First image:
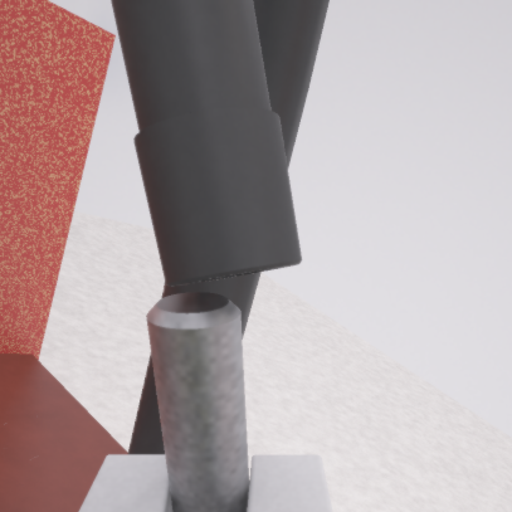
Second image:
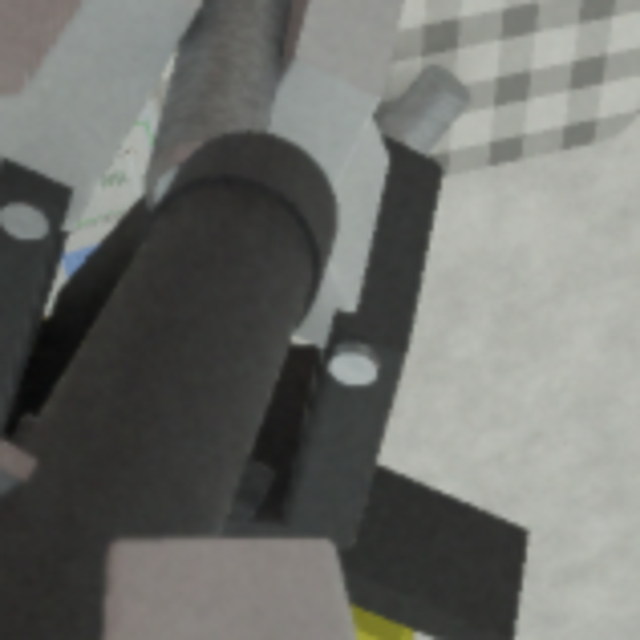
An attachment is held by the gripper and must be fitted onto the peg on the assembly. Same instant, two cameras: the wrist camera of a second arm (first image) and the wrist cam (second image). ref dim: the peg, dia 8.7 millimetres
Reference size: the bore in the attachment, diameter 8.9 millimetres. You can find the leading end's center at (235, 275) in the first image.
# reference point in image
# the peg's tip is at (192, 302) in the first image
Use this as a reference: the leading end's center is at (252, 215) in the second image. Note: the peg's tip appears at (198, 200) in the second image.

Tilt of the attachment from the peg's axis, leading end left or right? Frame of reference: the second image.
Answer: Right
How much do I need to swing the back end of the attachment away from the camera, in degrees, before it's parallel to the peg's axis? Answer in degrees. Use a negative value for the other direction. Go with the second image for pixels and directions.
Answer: 16
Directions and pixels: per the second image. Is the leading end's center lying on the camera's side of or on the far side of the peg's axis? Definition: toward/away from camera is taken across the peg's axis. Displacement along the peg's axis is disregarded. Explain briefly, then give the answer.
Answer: The second image: leading end at (252, 215), peg at (198, 200)
The first image: leading end at (235, 275), peg at (192, 302)
Let g be the gap along the axis, d the offset away from the second image's camera, and s the offset to the right in the second image
s ≈ 4.2 mm
In the second image it looks 0.2 mm out along the axis: 0.56 g + 0.83 d - 0.02 s = 0.2
In the first image it looks 2.2 mm out along the axis: 0.96 g - 0.28 d + 0.03 s = 2.2
Solving: g = 1.9 mm, d = -0.9 mm
Answer: Camera's side
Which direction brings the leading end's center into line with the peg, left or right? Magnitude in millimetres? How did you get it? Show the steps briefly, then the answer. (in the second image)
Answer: Leading end at (252, 215), peg at (198, 200)
Gap along the axis ≈ 1.9 mm
Pushed straight on, it lands at (255, 200)
Its miss has a component of 56.1 px right
Scale that way ≈ 13.42 px/mm
Offset = 56.1 / 13.42 = 4.2 mm
Answer: 4.2 mm left
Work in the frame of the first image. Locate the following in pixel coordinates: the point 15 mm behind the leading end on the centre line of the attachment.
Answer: (200, 95)
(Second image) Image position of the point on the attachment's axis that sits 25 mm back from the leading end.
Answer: (197, 331)
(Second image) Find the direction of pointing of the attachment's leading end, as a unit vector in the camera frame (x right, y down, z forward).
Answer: [0.15, -0.44, 0.89]
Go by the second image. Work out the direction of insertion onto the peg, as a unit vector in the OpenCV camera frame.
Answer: [0.11, -0.68, 0.72]
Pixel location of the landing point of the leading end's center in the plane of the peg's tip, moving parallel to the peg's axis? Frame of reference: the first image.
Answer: (236, 295)
